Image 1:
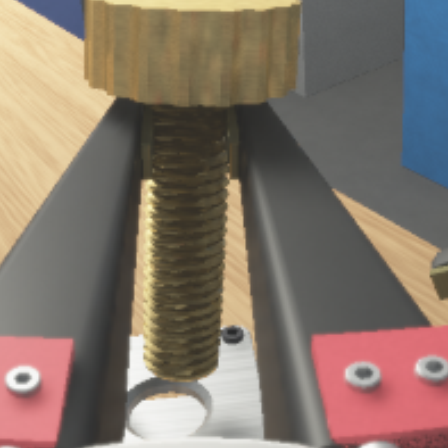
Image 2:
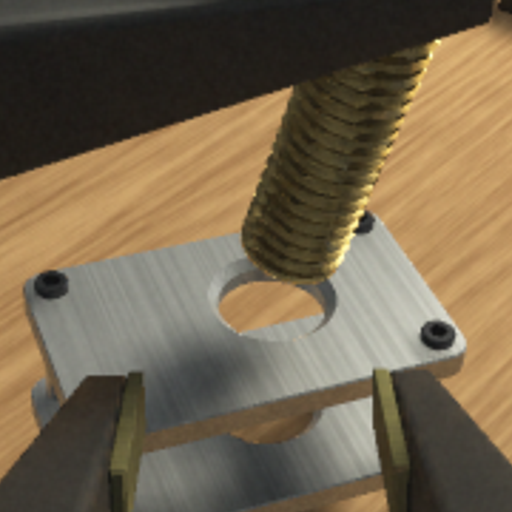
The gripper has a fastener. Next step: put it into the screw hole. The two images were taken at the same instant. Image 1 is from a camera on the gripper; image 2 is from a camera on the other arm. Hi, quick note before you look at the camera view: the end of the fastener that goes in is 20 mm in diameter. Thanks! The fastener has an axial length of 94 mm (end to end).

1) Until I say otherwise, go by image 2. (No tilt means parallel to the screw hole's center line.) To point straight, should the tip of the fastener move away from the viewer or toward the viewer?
toward
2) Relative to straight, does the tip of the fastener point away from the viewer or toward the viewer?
away
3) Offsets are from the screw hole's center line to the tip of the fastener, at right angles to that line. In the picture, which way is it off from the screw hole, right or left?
right
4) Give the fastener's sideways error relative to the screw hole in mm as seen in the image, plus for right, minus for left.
+2.5 mm
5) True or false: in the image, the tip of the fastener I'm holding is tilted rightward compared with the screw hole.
False
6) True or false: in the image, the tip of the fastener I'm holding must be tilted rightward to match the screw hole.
True
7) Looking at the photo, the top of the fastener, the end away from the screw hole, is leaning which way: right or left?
right
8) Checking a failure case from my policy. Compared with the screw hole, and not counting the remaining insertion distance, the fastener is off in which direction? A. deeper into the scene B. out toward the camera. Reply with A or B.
B
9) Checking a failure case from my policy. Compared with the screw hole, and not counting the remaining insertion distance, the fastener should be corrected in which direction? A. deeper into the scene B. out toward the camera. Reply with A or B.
A
